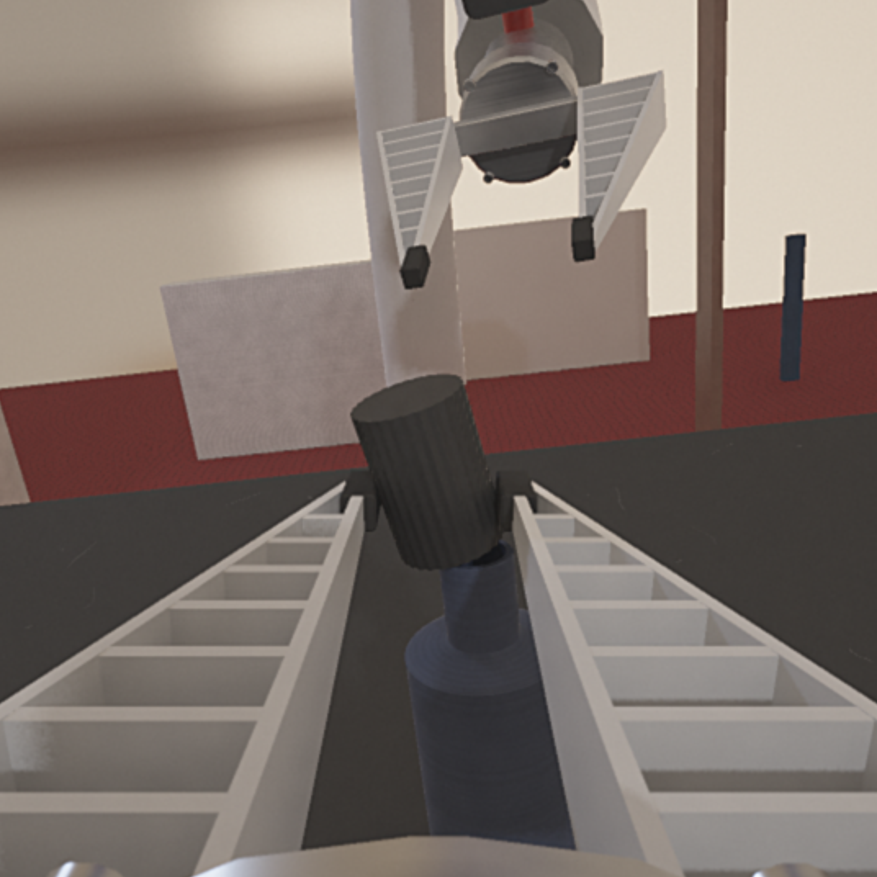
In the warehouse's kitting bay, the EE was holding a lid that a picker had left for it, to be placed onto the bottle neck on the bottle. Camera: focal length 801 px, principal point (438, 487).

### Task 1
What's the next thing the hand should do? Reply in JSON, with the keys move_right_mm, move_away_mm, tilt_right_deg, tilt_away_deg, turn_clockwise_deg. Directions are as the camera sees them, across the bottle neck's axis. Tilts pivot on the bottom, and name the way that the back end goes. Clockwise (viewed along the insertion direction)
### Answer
{"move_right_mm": 4.4, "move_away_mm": 0.0, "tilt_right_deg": 10, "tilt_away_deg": 4, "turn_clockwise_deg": 0}
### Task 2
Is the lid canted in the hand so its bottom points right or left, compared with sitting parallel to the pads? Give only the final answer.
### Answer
Right
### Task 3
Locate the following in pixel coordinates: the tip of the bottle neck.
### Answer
(475, 552)
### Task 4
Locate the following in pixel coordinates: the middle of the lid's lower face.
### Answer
(452, 540)
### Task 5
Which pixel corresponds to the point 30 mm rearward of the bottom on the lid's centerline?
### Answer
(408, 403)
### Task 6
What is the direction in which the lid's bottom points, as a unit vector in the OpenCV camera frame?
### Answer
[0.28, 0.87, 0.40]
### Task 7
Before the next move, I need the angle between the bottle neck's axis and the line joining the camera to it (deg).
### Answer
65°
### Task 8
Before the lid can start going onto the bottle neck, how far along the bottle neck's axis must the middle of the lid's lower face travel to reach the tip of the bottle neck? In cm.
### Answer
0.33 cm
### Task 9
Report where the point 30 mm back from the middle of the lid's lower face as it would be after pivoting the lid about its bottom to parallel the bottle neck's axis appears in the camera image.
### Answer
(436, 395)
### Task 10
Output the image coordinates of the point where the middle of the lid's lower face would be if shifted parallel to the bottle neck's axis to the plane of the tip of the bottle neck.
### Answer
(454, 554)
